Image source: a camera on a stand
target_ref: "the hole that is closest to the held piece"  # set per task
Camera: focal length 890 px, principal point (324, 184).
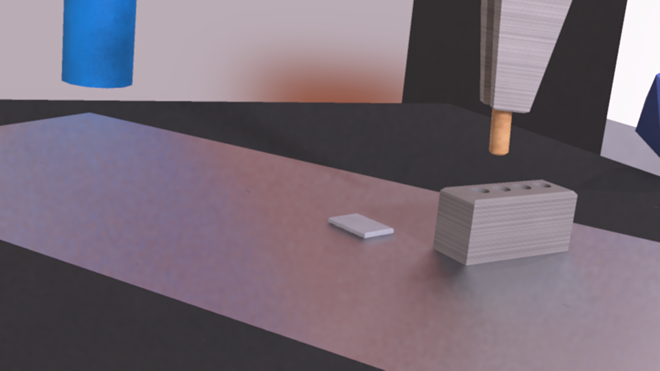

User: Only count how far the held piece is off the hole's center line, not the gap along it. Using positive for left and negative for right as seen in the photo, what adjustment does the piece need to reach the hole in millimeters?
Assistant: -3.5 mm

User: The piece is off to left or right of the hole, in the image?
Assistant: Left

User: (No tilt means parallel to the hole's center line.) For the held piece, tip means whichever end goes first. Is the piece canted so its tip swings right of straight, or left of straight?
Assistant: Right

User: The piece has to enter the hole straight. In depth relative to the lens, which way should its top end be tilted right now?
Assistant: Away from the lens

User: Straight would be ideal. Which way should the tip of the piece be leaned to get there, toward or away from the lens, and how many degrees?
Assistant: Toward the lens, 7°
